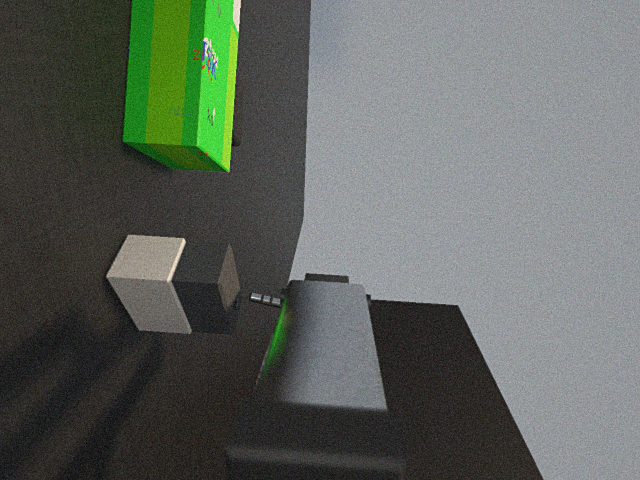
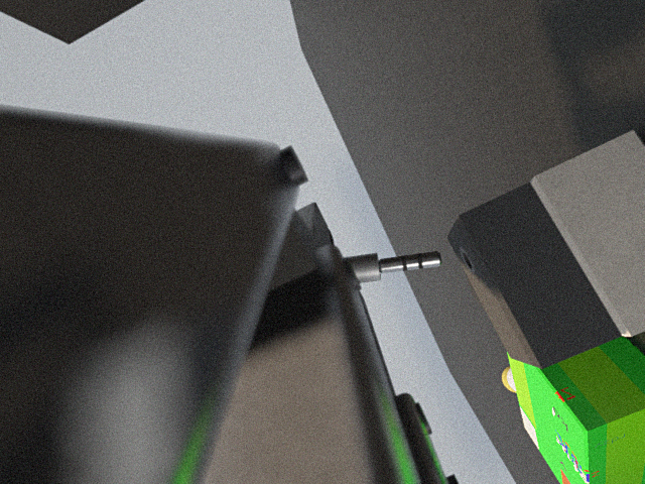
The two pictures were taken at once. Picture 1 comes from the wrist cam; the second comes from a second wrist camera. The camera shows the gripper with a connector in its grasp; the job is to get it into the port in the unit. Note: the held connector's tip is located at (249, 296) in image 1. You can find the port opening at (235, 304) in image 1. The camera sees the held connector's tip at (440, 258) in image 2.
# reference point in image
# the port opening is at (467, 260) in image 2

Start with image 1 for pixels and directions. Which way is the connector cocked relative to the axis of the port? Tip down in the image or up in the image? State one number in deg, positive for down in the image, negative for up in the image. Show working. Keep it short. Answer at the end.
Tip at (249, 296)
10 mm back along its center line: (274, 302)
If it were straight, that would be at (275, 298)
The difference has a component of 4.1 px down in the image
At about 2.62 px/mm, that's 4.1 / 2.62 = 1.6 mm
Its tail end leans asin(1.6 / 10) = 9° that way, so its tip points up in the image
So: -9

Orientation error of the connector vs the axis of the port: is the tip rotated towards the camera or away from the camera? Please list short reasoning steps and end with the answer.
If it were straight, the connector would be seen about 79° from end-on
It's seen about 94° from end-on
Its tail end leans 94 - 79 = 15° away from the camera, so its tip points towards the camera
So: towards

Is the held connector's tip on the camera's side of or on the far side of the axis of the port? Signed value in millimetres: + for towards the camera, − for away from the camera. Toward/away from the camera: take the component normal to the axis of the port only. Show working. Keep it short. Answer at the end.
Image 1: tip at (249, 296), port at (235, 304)
Image 2: tip at (440, 258), port at (467, 260)
Let g be the gap along the axis, d the offset away from image 1's camera, and s the offset downward in image 1
s ≈ -3.4 mm
In image 1 it looks 4.9 mm out along the axis: 0.98 g + 0.22 d = 4.9
In image 2 it looks -2.9 mm across the axis (down is positive): -0.79 d - 0.61 s = -2.9
Solving: g = 3.6 mm, d = 6.3 mm
So: -6.3
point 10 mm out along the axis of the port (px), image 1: (262, 306)
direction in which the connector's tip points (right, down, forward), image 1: [-0.94, -0.25, -0.22]
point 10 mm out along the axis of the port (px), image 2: (423, 280)
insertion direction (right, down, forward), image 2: [0.90, -0.43, -0.11]
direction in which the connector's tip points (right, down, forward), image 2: [0.97, -0.14, -0.19]
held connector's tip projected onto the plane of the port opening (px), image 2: (455, 251)
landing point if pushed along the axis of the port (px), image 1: (239, 295)

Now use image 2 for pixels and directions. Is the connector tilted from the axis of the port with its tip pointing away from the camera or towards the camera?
towards
